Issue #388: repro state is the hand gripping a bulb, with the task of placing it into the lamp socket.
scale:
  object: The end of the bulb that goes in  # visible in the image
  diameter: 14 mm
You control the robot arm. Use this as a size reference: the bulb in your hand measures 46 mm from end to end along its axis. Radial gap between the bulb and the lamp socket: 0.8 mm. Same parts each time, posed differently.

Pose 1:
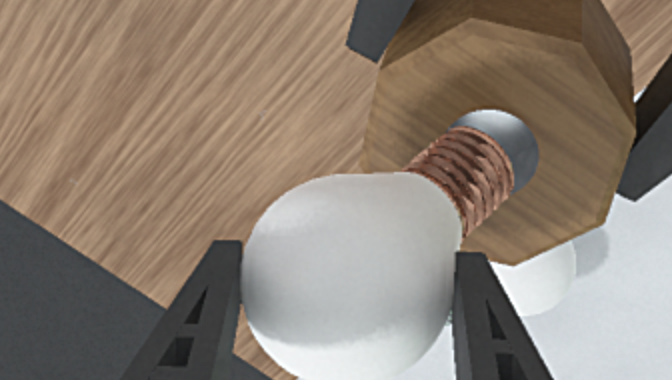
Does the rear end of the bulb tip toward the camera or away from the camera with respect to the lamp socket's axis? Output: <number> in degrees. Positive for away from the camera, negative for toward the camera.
16
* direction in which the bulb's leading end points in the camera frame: [0.65, -0.55, 0.52]
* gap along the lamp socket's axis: 7 mm

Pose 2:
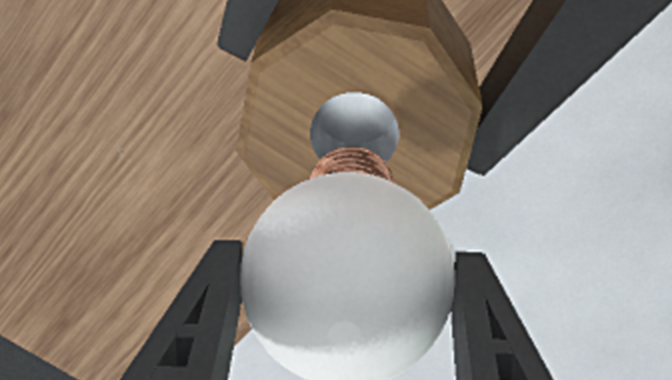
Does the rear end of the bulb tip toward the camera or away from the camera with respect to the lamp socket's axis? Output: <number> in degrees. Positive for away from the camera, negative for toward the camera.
0
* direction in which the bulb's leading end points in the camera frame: [0.05, -0.46, 0.89]
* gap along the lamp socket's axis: 21 mm
